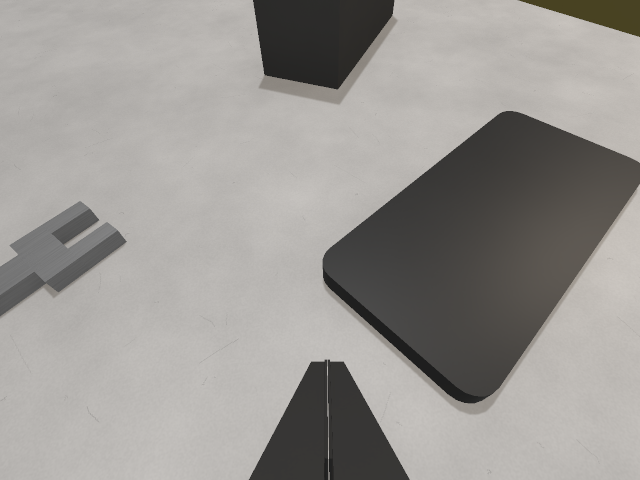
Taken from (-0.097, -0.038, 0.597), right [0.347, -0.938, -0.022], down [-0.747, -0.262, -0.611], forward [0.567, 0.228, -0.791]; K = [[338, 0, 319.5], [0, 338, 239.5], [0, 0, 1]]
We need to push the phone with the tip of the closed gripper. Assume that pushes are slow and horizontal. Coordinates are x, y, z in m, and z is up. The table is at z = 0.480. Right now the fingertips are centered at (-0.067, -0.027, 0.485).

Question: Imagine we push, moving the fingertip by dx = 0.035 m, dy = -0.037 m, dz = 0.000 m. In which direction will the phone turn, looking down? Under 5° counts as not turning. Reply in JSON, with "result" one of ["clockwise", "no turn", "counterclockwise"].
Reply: {"result": "counterclockwise"}

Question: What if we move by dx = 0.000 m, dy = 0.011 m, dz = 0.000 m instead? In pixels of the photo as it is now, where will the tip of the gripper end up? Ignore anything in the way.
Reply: (297, 363)

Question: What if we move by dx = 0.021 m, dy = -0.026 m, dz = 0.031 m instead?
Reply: (446, 300)

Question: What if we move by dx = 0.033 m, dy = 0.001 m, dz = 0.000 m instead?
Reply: (354, 290)

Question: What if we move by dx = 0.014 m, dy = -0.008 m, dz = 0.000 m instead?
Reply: (363, 343)
